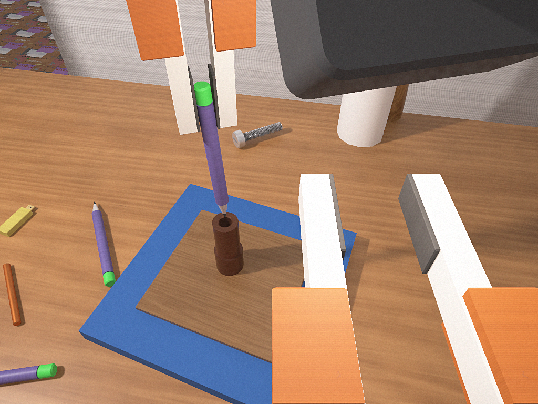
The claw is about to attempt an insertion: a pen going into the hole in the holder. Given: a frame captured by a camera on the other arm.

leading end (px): x=225, y=216
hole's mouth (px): x=225, y=221
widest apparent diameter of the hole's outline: 13 px
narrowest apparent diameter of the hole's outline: 10 px
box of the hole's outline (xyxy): [218, 216, 231, 226]
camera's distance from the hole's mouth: 30.7 cm
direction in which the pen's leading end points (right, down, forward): [0.03, 0.67, 0.74]
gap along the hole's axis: 10 mm
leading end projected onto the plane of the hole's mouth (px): x=225, y=224
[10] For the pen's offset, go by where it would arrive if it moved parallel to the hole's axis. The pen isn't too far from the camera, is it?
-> No, it isn't.
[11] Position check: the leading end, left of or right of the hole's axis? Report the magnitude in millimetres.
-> 0 mm
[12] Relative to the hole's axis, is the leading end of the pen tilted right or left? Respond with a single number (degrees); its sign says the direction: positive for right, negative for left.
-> 2
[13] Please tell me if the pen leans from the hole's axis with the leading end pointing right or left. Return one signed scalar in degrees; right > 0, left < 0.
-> 2
